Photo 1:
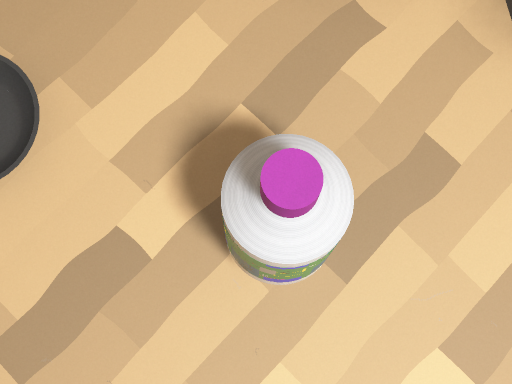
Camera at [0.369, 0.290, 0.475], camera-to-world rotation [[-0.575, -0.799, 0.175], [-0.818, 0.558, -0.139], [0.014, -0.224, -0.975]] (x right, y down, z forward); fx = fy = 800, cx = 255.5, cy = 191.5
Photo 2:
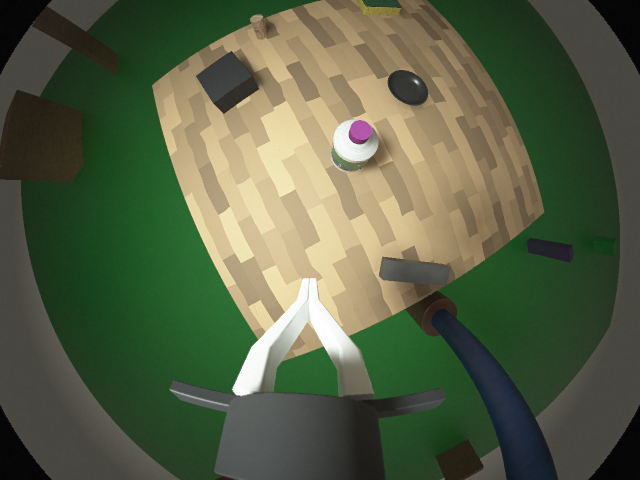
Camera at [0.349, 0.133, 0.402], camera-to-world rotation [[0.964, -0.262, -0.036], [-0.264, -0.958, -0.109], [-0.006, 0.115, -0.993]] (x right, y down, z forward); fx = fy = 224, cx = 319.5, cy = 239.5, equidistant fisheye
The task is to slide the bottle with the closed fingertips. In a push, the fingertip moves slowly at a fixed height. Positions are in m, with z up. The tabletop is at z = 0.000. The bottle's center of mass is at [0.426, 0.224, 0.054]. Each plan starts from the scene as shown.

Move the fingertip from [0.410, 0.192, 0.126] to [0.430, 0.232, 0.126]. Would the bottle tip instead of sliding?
Yes

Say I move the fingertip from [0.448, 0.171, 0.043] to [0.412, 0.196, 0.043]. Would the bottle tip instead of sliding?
No

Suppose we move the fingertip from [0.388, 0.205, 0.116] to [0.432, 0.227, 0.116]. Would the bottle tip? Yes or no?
Yes
